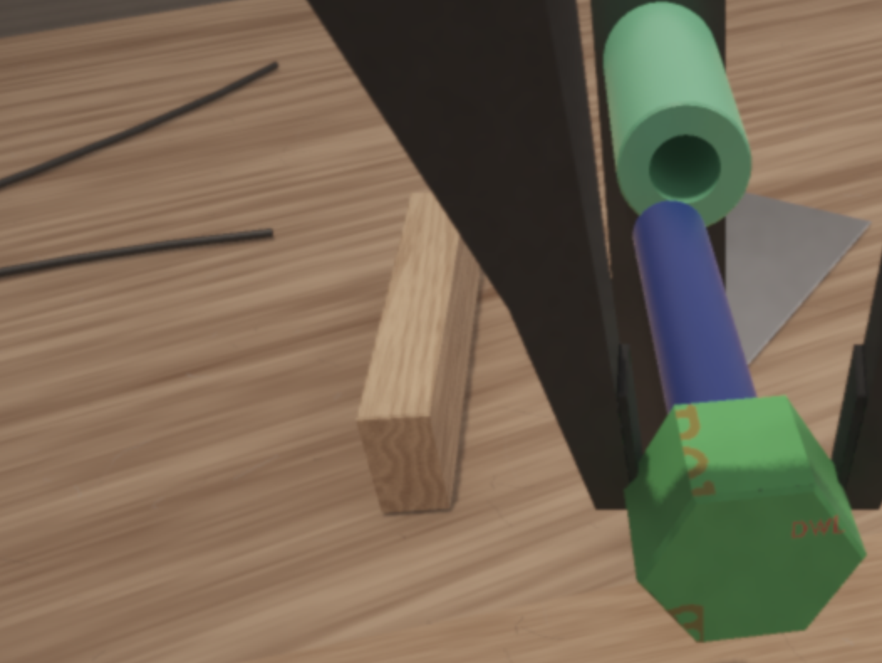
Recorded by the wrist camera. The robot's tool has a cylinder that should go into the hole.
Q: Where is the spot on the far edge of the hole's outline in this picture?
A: (691, 202)
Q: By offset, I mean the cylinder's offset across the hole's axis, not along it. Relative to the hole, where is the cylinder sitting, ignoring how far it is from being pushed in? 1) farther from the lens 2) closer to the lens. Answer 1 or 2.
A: 1
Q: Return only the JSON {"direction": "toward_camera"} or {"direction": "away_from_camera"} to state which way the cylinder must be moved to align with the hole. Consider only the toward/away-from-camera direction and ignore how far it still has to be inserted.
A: {"direction": "toward_camera"}
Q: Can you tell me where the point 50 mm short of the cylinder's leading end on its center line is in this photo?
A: (721, 442)
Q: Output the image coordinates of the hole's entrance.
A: (685, 169)
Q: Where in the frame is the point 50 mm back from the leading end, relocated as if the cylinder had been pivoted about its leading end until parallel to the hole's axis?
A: (708, 449)
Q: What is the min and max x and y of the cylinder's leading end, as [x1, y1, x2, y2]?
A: [642, 205, 694, 254]
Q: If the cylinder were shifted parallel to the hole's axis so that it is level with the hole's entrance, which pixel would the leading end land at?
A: (662, 198)
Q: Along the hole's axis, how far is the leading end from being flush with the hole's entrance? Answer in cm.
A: 0.98 cm
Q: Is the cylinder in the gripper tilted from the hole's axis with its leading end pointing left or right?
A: Left
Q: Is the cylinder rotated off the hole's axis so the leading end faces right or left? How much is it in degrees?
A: Left, 2°
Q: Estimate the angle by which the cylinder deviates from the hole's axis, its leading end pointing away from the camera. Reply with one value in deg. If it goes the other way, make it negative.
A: 1
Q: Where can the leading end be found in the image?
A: (668, 230)
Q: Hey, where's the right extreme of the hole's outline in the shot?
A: (720, 162)
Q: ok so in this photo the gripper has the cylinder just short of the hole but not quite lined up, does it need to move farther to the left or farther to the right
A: farther to the right
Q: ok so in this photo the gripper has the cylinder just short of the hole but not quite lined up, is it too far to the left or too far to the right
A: too far to the left
